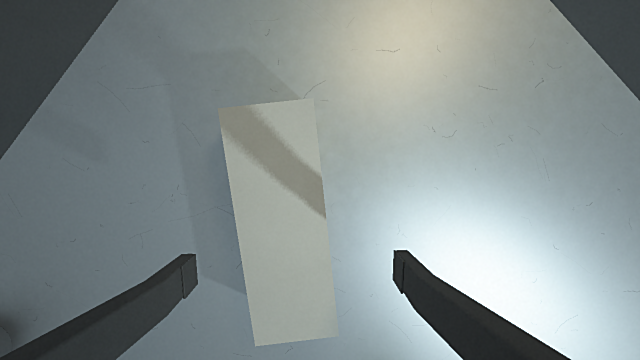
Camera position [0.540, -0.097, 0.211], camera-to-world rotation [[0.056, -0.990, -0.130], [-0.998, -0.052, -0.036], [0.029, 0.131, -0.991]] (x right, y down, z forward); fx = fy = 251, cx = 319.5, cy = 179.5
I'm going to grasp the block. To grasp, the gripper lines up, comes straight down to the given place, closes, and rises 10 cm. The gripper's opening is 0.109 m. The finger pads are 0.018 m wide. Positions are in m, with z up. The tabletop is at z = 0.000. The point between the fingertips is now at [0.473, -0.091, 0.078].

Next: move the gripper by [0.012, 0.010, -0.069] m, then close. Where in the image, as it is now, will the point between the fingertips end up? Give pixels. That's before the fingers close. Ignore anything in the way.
[289, 212]

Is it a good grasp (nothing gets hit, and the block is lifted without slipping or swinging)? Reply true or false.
true

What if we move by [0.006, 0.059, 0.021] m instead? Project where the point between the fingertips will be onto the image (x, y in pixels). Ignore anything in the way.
[165, 271]

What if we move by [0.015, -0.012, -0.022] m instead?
[317, 229]
